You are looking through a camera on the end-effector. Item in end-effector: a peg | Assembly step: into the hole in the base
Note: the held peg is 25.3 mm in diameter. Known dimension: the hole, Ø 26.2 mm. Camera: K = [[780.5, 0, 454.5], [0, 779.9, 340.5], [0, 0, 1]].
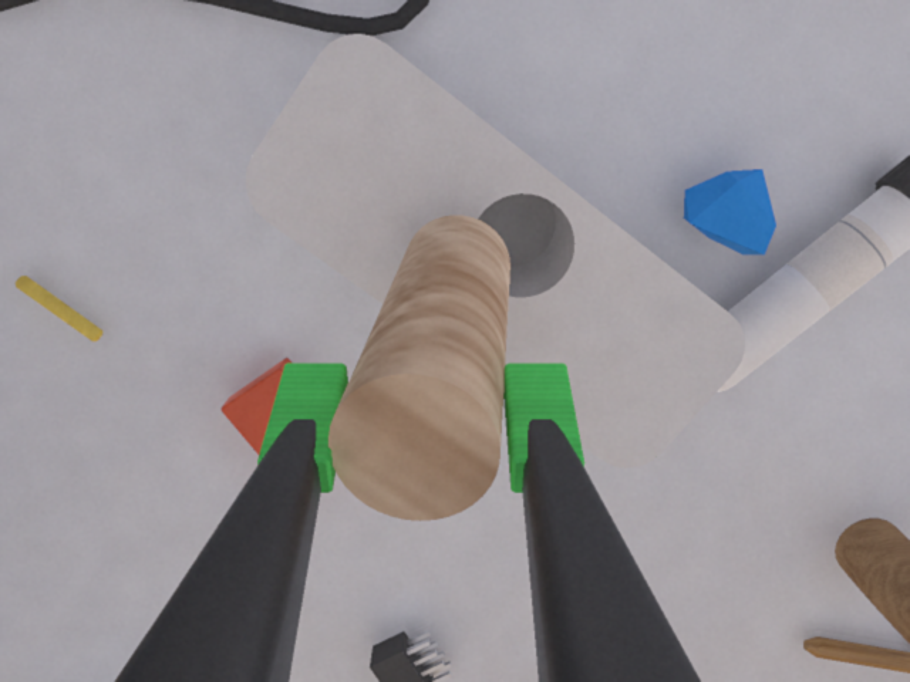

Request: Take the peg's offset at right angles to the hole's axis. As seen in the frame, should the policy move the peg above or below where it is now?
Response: Above
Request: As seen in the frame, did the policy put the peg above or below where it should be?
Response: Below
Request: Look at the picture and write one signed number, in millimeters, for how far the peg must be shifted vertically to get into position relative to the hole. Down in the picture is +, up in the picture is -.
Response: -3 mm
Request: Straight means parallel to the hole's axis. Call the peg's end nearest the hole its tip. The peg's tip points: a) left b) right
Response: b
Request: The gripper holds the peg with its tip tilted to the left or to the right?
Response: The tip is tilted to the right.
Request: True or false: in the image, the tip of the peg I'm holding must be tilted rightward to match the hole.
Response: False
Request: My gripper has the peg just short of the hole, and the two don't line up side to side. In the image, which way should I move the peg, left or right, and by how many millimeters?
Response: Right, 16 mm
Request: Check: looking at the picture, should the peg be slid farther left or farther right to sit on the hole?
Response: Farther right
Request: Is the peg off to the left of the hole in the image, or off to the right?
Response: It's off to the left.
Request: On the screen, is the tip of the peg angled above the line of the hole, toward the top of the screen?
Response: Yes
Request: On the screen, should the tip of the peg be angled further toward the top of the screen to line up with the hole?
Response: No
